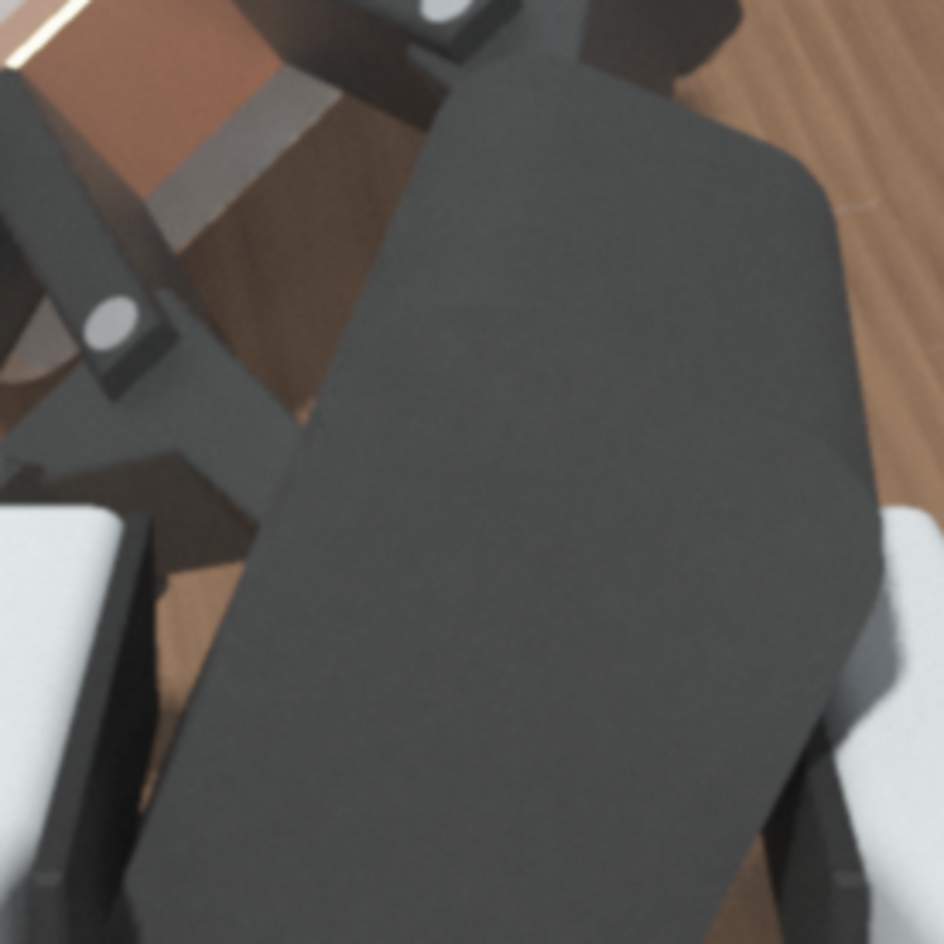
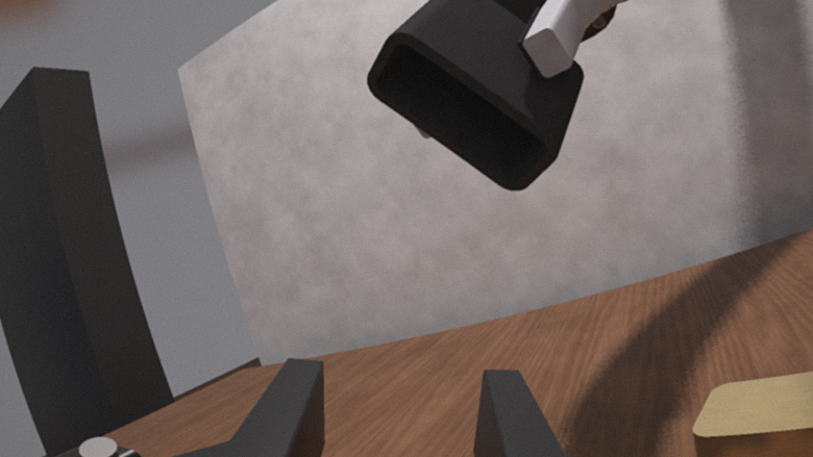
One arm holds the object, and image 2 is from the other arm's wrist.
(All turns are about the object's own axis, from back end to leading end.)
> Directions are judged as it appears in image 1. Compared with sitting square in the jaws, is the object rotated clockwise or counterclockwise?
Clockwise

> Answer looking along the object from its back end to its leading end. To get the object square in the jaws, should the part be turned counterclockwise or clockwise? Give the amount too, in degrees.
Counterclockwise, 22 deg

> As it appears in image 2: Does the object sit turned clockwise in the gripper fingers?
No

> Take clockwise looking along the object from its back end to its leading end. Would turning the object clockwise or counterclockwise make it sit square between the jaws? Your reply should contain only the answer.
Counterclockwise
